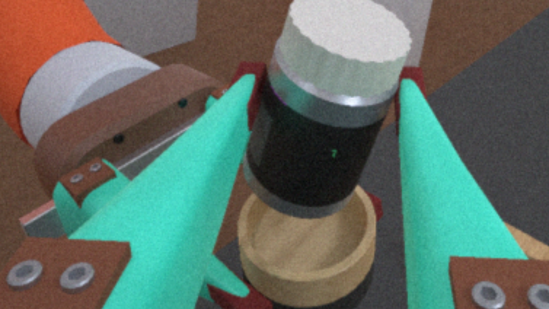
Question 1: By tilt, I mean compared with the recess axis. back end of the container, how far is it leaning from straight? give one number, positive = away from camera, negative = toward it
-3°

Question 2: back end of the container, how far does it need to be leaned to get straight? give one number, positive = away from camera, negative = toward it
+3°

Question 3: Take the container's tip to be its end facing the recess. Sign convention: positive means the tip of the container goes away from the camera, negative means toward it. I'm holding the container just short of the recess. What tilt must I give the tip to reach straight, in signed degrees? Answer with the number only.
-3

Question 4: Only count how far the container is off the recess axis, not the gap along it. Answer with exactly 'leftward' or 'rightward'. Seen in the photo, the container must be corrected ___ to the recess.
rightward

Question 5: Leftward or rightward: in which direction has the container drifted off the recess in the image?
Leftward

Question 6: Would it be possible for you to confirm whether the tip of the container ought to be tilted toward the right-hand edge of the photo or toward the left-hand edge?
It ought to be tilted toward the right-hand edge.
